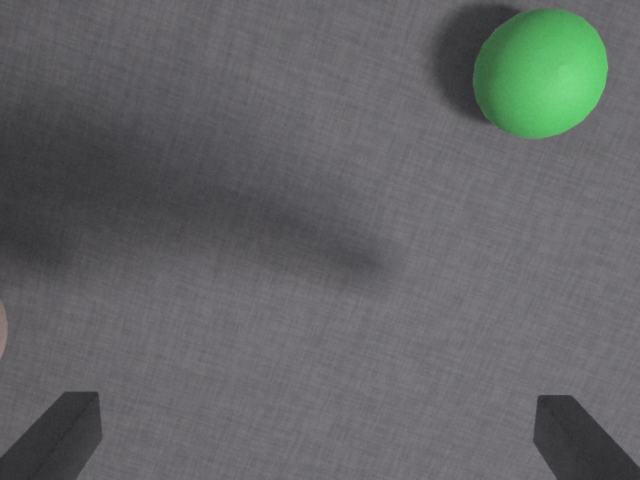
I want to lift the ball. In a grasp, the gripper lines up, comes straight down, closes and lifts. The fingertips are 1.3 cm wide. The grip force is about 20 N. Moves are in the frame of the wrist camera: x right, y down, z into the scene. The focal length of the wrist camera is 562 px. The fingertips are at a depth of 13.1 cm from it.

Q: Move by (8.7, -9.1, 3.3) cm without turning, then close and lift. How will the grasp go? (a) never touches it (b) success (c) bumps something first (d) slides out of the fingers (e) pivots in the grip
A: b

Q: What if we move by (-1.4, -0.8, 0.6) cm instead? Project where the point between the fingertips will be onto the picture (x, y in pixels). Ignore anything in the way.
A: (261, 376)

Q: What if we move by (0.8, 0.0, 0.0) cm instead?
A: (353, 417)
